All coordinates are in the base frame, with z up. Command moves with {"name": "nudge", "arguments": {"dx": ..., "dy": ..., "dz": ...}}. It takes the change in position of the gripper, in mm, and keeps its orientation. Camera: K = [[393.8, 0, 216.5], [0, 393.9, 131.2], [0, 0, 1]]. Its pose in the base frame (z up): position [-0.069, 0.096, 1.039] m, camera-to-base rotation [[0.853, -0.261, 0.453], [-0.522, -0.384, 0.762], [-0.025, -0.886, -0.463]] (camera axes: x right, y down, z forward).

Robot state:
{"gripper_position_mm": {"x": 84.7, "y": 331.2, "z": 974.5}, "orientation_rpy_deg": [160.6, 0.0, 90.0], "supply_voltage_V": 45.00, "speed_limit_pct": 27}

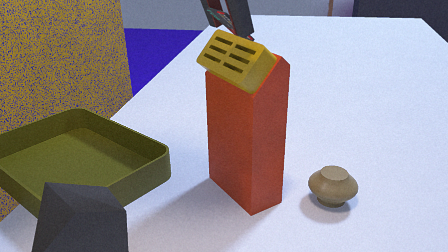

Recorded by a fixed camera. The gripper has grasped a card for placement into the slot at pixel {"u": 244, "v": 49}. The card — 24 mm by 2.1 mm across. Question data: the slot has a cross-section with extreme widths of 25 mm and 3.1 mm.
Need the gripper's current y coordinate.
331.2 mm
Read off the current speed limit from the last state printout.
27%
